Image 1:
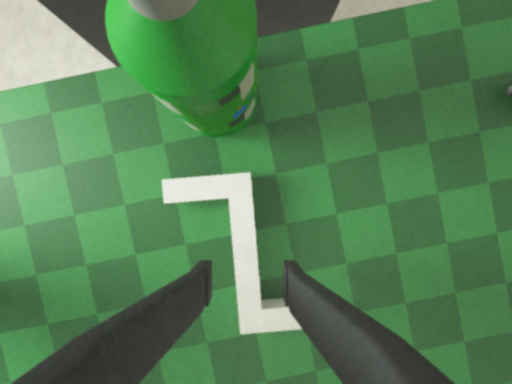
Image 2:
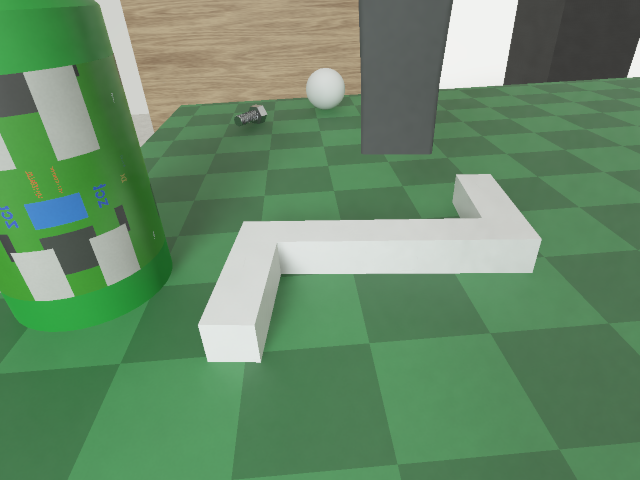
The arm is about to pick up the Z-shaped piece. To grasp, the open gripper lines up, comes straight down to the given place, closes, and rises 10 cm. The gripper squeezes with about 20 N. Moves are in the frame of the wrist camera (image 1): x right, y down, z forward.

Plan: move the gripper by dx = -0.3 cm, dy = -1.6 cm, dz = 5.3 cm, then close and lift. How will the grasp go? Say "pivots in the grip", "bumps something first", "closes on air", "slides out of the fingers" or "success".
success

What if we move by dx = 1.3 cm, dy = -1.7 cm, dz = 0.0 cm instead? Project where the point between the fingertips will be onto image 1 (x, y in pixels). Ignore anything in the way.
[269, 250]

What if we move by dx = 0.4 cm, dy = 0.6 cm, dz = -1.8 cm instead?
[254, 300]
